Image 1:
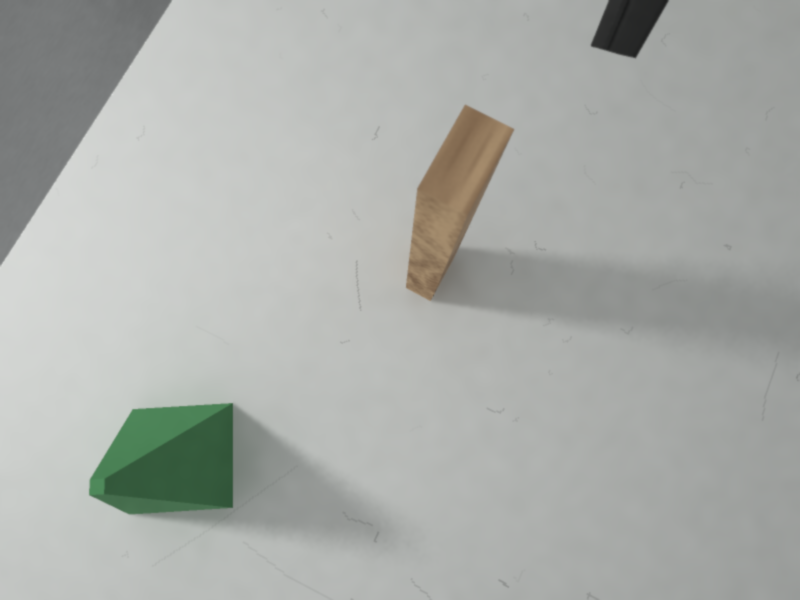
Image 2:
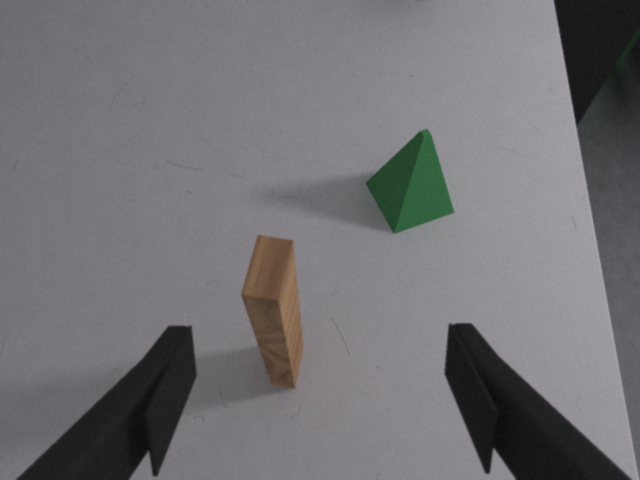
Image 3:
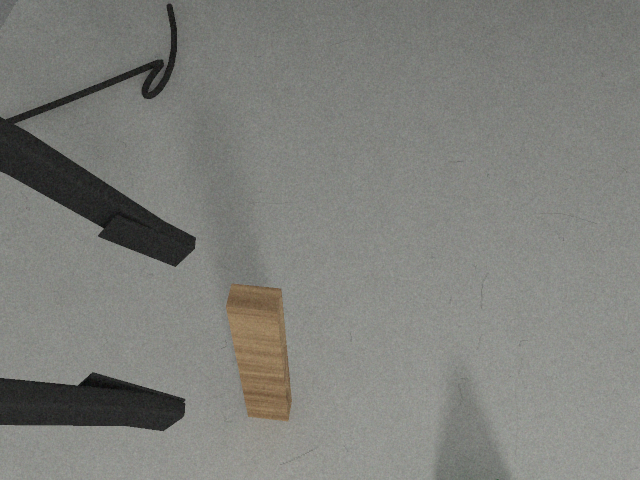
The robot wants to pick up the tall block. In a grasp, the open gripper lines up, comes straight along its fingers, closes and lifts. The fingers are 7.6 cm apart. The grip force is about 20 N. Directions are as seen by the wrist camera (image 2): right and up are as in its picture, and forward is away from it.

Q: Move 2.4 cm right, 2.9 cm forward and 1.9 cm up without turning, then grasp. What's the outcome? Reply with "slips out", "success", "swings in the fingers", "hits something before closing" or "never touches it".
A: hits something before closing

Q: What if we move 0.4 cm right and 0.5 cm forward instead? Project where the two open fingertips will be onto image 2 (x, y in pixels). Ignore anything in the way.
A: (210, 348) and (454, 346)

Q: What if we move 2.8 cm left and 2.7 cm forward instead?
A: (135, 334) and (349, 332)
